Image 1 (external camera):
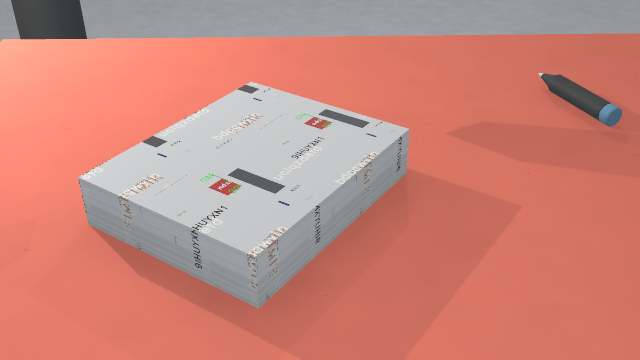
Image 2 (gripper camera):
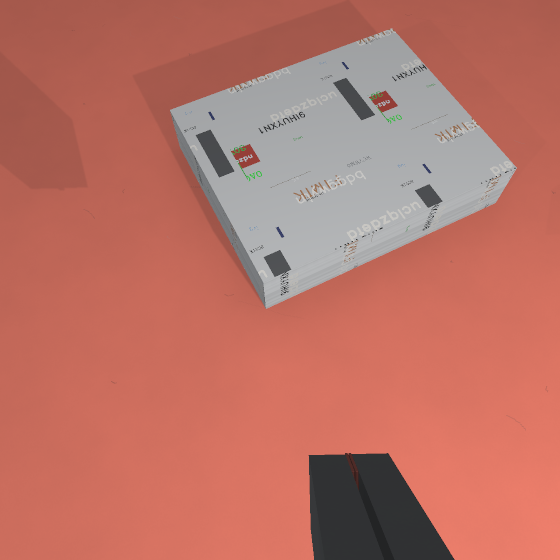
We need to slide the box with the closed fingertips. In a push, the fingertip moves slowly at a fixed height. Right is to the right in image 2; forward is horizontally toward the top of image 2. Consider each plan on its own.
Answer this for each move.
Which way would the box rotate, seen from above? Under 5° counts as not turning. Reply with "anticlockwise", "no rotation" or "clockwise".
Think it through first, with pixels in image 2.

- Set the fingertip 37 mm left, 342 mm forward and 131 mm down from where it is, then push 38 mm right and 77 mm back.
Center of mass: [334, 156]
Path: [262, 58] to [312, 129]
The line of the push goes through the center of mass.
That leaves almost no lever to turn it.
Answer: no rotation

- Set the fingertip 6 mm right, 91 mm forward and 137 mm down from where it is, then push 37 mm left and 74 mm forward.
Center of mass: [334, 156]
Path: [327, 351] to [269, 248]
Looking along the push, its line passes 73 mm left of the center of mass.
Pushing on the left turns it clockwise.
Answer: clockwise

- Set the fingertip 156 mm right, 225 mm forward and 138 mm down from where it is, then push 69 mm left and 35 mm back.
Center of mass: [334, 156]
Path: [525, 175] to [437, 216]
Looking along the push, its line passes 72 mm left of the center of mass.
Pushing on the left turns it clockwise.
Answer: clockwise

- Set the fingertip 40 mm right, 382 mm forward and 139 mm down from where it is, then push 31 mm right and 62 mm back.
Center of mass: [334, 156]
Path: [352, 33] to [395, 84]
Looking along the push, its line passes 87 mm left of the center of mass.
Pushing on the left turns it clockwise.
Answer: clockwise
